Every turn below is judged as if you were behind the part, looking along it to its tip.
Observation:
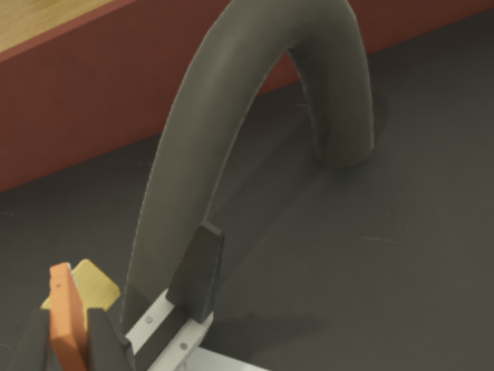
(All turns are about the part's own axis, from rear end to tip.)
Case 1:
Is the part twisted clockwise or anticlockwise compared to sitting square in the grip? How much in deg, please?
Anticlockwise, 19°

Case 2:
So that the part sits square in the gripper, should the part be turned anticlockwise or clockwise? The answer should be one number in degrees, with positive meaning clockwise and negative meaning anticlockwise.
19
